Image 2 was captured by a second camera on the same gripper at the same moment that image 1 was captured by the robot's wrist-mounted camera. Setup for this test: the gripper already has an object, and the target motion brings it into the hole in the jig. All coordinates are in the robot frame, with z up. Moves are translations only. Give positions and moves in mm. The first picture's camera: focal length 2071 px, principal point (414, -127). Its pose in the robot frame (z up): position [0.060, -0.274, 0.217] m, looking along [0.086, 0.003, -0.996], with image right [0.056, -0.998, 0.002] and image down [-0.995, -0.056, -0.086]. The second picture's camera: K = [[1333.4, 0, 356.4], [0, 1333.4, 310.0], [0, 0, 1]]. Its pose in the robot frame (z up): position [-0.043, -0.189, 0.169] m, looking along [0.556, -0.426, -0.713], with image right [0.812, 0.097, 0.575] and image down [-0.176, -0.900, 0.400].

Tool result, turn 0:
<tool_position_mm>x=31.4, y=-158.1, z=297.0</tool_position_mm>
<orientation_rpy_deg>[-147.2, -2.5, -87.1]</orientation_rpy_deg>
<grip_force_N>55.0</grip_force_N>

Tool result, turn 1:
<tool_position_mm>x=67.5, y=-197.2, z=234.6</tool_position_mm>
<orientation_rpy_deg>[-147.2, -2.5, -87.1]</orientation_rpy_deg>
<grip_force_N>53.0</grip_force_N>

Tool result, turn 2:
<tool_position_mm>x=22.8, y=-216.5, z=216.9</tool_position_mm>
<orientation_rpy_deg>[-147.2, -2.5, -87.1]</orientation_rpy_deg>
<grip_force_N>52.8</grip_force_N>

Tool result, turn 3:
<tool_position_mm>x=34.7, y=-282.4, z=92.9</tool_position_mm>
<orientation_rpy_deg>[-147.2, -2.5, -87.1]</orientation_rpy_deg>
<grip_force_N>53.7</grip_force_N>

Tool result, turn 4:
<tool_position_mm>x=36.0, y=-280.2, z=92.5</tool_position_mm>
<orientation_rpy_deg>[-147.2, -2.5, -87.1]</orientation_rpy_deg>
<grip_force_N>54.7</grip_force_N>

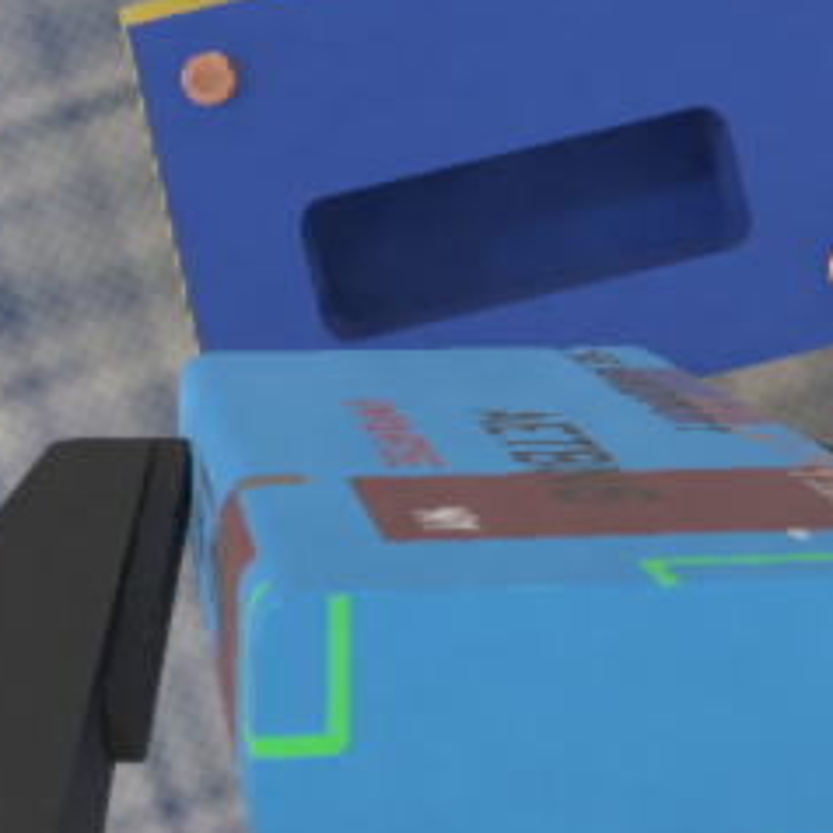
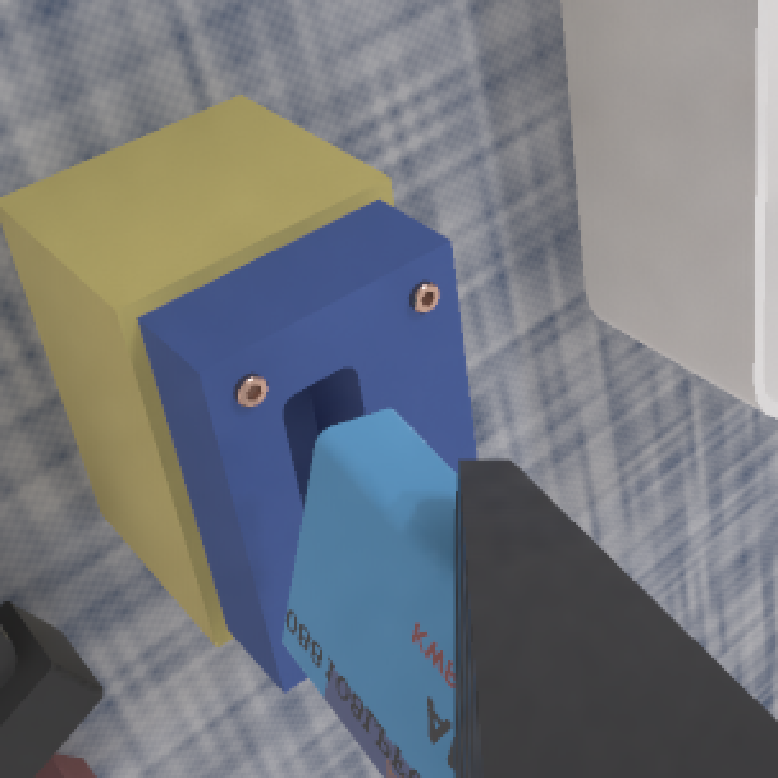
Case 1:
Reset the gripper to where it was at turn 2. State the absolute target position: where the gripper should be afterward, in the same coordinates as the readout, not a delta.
x=22.8, y=-216.5, z=216.9
